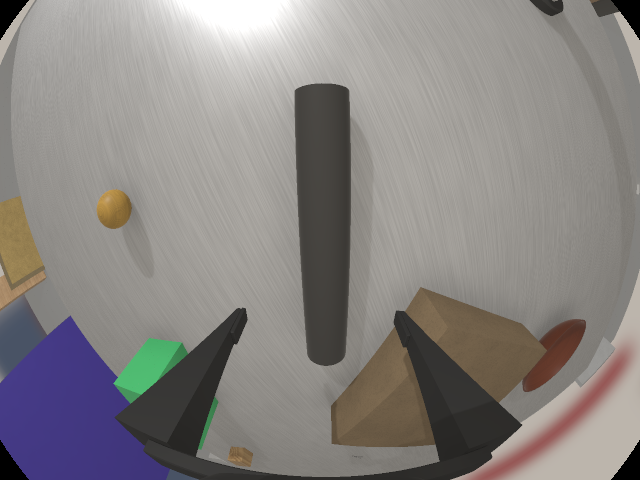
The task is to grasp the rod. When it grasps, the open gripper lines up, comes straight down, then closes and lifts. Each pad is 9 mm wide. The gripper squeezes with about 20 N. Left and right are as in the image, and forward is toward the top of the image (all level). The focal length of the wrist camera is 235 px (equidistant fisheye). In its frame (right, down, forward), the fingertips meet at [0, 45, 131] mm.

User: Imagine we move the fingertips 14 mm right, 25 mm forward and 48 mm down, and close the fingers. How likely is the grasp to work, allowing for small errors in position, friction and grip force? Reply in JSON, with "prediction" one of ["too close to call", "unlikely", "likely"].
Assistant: {"prediction": "likely"}

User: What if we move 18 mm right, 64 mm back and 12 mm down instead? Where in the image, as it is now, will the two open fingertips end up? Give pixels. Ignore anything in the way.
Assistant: [287, 369] and [398, 367]

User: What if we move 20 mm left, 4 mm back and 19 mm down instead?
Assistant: [228, 299] and [356, 305]

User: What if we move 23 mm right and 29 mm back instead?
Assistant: [288, 350] and [418, 347]

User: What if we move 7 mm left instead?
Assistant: [235, 312] and [382, 316]

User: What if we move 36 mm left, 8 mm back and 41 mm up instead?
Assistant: [169, 360] and [336, 382]

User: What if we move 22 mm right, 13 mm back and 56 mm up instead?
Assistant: [268, 411] and [456, 398]

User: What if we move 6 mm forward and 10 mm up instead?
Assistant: [240, 315] and [400, 318]

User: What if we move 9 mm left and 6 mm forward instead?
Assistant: [231, 304] and [381, 309]
